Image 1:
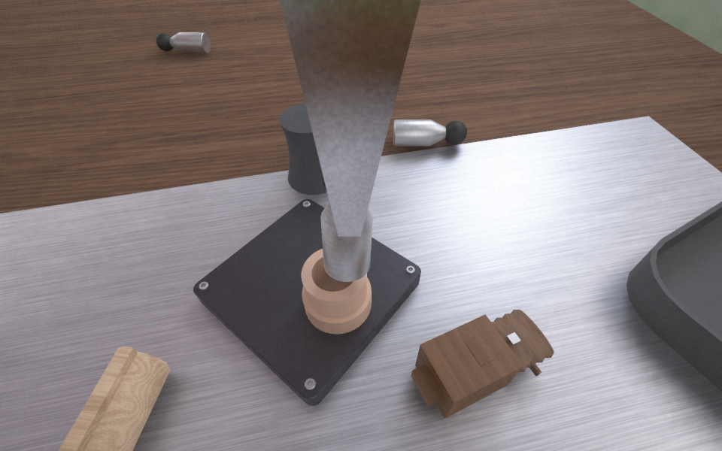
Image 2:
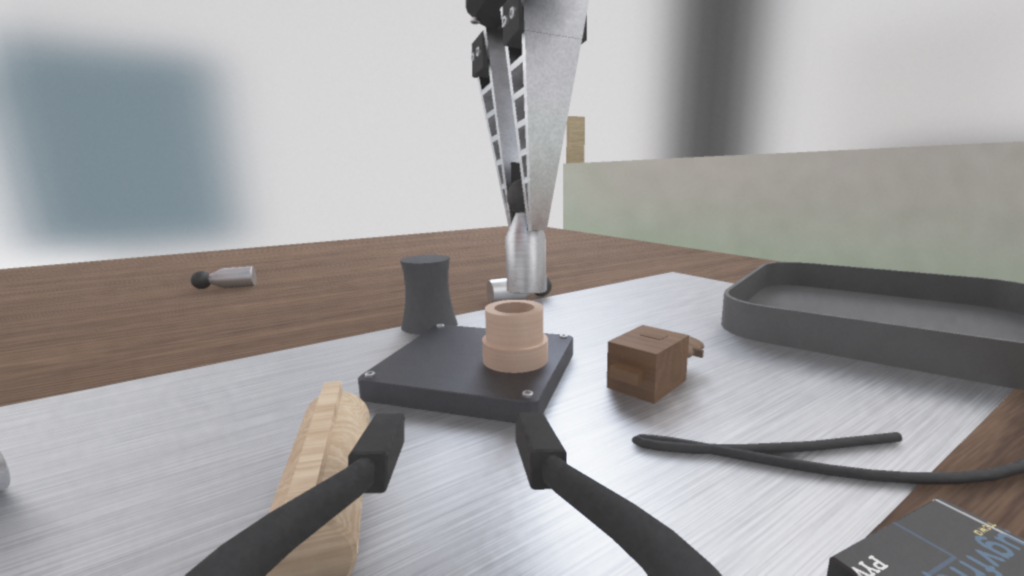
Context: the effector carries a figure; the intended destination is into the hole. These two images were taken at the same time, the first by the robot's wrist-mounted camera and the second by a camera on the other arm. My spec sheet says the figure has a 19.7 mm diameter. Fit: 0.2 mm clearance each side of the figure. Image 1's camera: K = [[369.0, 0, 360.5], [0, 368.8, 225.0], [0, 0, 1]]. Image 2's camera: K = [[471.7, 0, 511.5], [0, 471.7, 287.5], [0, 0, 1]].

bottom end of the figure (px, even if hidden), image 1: [346, 264]
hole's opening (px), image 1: [334, 272]
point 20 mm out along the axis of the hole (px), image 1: [330, 244]
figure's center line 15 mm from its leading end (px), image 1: [346, 239]
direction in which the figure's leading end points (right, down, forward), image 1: [-0.02, 0.74, 0.67]
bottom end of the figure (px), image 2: [526, 291]
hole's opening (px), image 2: [514, 307]
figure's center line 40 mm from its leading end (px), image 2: [525, 209]
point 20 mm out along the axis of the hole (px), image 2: [513, 267]
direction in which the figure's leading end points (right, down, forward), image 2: [0.02, 0.99, 0.11]
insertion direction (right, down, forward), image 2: [0.02, 0.97, 0.24]
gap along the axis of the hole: 8 mm
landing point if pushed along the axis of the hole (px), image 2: [526, 306]
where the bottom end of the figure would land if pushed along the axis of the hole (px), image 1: [347, 274]
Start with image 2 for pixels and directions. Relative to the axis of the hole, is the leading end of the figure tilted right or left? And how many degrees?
right, 0.1 degrees
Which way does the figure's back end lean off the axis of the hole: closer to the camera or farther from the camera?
farther
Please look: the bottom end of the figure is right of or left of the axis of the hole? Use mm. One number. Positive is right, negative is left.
6
